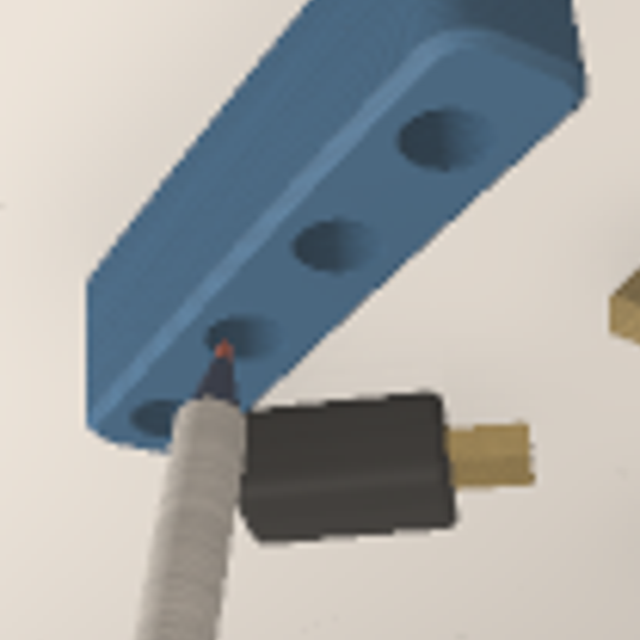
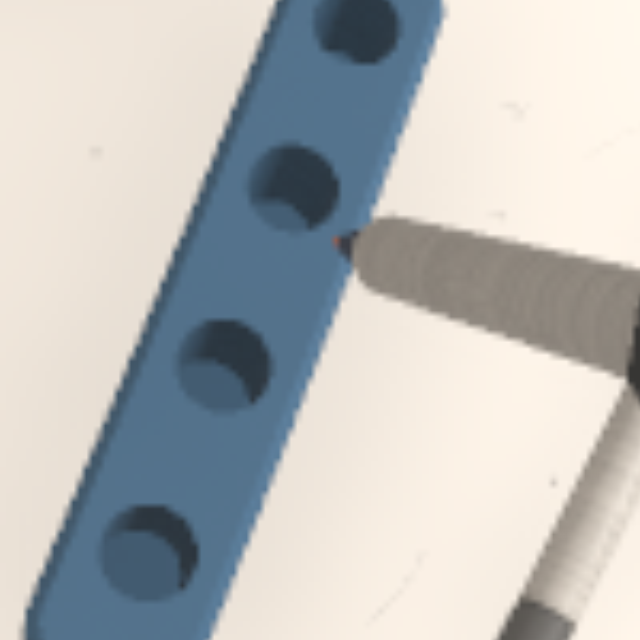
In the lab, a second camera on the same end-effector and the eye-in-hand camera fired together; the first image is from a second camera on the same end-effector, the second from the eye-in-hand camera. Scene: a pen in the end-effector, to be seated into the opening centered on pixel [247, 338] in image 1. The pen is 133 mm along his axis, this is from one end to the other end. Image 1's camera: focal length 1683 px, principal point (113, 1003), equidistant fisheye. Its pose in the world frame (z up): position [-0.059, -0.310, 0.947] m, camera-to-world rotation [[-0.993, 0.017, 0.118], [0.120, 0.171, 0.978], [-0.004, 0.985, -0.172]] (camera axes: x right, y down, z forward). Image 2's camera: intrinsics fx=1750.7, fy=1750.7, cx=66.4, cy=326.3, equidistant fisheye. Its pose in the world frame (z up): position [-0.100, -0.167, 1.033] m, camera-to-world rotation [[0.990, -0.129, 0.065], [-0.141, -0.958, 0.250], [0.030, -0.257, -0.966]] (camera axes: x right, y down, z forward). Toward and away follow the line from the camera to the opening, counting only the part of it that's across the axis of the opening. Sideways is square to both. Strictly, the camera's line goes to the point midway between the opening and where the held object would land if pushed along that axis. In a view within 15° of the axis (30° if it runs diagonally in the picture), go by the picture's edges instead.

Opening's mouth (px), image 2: (293, 188)
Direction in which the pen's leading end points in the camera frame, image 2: [-0.17, -0.13, 0.98]
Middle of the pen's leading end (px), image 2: (336, 241)
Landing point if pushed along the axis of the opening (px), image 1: (224, 302)

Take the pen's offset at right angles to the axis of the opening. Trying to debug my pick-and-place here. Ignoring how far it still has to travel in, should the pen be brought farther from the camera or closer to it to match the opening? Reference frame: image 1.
Farther

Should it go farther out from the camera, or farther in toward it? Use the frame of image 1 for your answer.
Farther out from the camera, 10 mm.
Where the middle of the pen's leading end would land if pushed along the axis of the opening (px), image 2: (326, 257)

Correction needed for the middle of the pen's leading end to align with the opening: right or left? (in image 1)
Right

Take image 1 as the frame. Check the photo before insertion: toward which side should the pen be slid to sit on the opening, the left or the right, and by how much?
The right, 3 mm
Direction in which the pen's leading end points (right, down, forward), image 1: [0.14, -0.83, 0.53]
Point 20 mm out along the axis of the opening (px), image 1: (251, 455)
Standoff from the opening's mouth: 7 mm
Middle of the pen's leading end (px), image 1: (225, 343)

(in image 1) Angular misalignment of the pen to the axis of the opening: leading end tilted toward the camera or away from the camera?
Away

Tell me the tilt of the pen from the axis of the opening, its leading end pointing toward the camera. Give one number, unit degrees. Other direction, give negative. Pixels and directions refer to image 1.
-23
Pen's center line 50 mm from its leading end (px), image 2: (490, 283)
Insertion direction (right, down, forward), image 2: [-0.03, 0.26, 0.97]
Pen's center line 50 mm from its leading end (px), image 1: (185, 576)
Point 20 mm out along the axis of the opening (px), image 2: (317, 135)

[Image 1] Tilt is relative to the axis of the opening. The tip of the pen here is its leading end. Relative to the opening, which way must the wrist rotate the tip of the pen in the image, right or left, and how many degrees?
Left, 6 degrees

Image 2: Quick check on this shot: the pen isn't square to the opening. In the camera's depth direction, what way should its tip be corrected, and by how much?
Toward the camera, 16°
